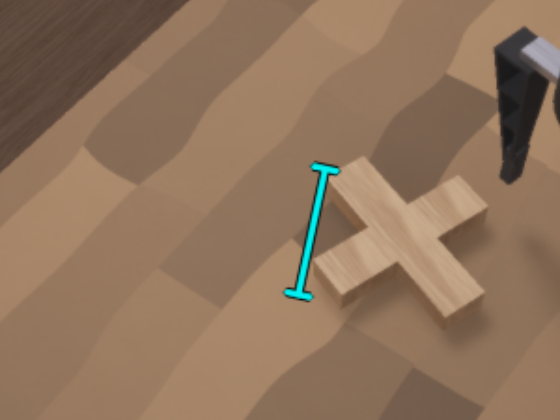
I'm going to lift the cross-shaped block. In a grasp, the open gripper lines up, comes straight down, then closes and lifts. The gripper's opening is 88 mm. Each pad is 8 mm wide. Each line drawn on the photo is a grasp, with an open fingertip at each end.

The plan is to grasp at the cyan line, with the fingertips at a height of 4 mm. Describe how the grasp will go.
A finger catches its edge, and pushes it aside.
